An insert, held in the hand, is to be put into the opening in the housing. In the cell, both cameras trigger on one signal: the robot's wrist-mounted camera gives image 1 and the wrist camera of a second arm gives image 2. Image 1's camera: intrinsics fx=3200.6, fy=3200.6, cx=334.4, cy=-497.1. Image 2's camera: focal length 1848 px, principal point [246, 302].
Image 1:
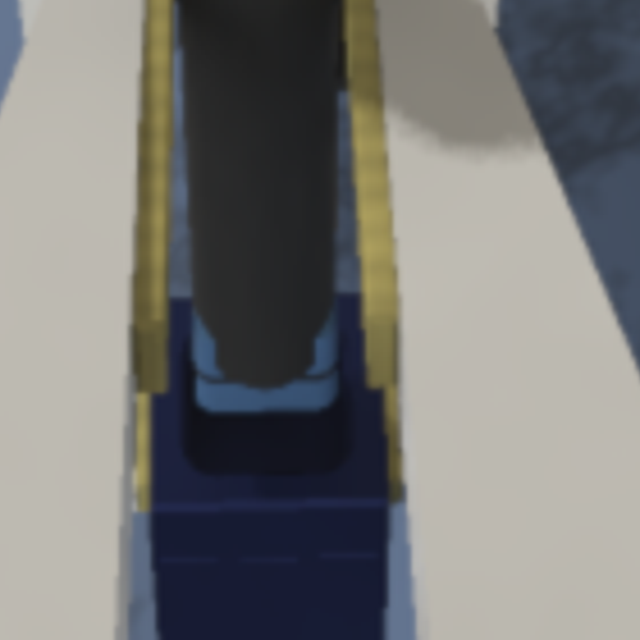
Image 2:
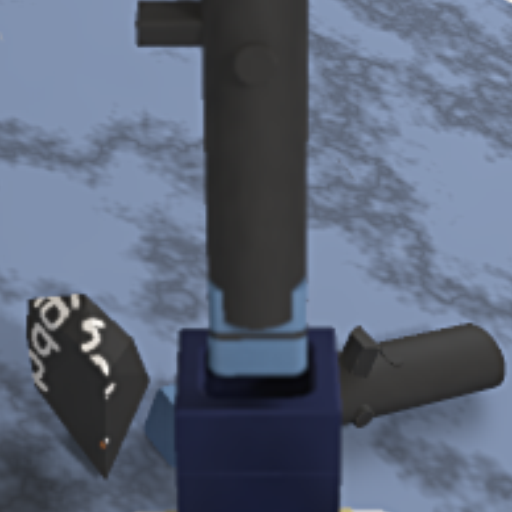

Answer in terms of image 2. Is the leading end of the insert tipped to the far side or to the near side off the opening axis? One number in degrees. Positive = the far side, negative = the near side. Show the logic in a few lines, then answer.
If it were straight, the insert would be seen about 58° from end-on
It's seen about 58° from end-on
Its tail end leans 58 - 58 = 0°
So: 0
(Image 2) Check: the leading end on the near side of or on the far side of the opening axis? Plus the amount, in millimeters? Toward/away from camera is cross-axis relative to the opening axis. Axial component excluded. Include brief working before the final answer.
Image 2: leading end at [257, 350], opening at [257, 366]
Image 1: leading end at [265, 351], opening at [267, 396]
Let g be the gap along the axis, d the offset away from image 2's camera, and s the offset to the right in image 2
s ≈ 0.1 mm
In image 2 it looks 1.5 mm out along the axis: 0.85 g + 0.53 d = 1.5
In image 1 it looks 2.8 mm out along the axis: 0.49 g - 0.87 d = 2.8
Solving: g = 2.8 mm, d = -1.6 mm
So: 1.6 mm to the near side
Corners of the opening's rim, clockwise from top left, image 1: [189, 329], [342, 325], [347, 465], [189, 470]
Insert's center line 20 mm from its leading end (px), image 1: [261, 177]
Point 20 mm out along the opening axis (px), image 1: [263, 226]
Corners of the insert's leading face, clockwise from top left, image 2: [213, 327], [301, 327], [304, 374], [211, 375]
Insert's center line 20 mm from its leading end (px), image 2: [256, 156]
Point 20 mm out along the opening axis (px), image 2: [255, 177]
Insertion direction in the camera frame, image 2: [0.01, 0.87, 0.50]
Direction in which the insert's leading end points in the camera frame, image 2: [0.01, 0.87, 0.50]
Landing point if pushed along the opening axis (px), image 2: [258, 376]
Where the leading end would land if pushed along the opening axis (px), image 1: [265, 373]
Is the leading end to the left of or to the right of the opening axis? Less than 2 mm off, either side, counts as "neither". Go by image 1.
neither
